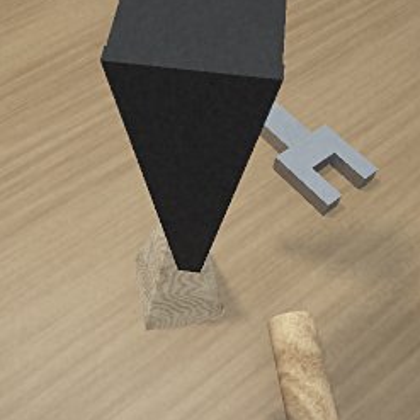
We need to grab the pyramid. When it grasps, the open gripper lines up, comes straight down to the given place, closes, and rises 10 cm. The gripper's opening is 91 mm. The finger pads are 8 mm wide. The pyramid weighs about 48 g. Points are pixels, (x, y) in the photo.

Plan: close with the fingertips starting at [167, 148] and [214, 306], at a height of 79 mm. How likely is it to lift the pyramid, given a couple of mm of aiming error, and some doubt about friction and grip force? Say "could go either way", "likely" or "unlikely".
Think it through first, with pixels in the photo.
Way in: clear.
The fingers overlap it by 19 mm from their tips.
Width at the pads: 11 mm
Once gripped, the pads press on it about 15° from head-on.
Weight: about 48 g
Center of mass: [178, 269], 3 mm horizontally from the middle of where it's gripped
The pads can hold that.
Answer: likely
